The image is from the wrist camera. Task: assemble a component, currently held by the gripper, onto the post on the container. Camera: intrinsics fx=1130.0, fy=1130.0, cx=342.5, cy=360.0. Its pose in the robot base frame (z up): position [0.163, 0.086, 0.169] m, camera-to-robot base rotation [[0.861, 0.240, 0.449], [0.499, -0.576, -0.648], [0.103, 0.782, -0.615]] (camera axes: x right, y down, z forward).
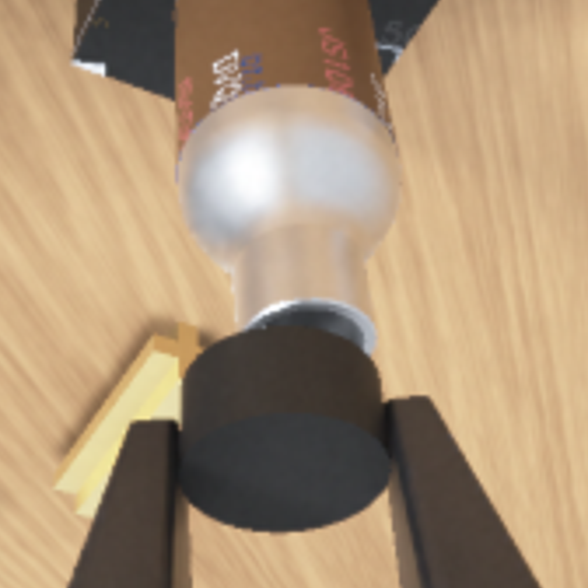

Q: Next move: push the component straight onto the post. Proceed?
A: Not yet. Move the component 0.33 cm right and 0.23 cm away from the camera. Then slide it straight on.
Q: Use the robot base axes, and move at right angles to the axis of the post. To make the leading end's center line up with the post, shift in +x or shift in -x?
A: +x
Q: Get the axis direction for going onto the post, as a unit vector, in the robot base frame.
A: [0.00, 0.00, -1.00]
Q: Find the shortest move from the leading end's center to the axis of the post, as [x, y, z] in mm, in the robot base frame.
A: [4.0, -0.2, 0.0]
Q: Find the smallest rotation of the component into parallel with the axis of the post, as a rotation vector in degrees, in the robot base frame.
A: [0, 3, 0]
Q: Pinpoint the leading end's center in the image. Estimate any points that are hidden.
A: (281, 389)
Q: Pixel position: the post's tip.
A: (307, 347)
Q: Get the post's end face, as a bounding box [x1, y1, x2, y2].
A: [237, 300, 377, 389]
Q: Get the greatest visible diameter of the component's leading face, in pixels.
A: 200
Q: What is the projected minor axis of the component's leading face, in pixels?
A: 124
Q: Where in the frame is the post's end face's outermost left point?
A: (237, 354)
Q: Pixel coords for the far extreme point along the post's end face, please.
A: (311, 389)
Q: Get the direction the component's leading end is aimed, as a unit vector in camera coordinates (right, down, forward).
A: [-0.07, -0.77, 0.64]
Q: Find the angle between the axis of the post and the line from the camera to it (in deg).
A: 51
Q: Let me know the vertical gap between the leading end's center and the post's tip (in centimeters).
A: 0.73
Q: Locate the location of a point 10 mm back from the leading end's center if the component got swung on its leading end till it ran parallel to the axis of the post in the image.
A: (288, 467)
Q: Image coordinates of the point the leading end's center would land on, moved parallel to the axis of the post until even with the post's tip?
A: (277, 337)
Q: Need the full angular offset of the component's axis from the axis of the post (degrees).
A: 3
